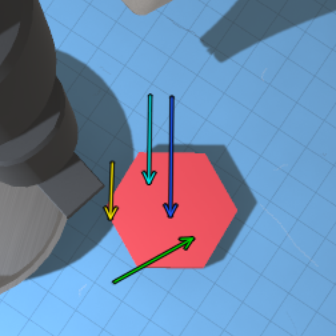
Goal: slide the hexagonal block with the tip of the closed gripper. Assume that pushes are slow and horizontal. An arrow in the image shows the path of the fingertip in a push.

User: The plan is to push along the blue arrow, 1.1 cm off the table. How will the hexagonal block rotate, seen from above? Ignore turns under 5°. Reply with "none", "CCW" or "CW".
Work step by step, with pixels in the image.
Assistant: The push goes from (171, 97) to (170, 215).
In the image, it goes mostly down.
The center of mass is at (171, 210).
The push's line passes through the center of mass.
Pushing down, through the center of mass, slides it with almost no turn.
Answer: none
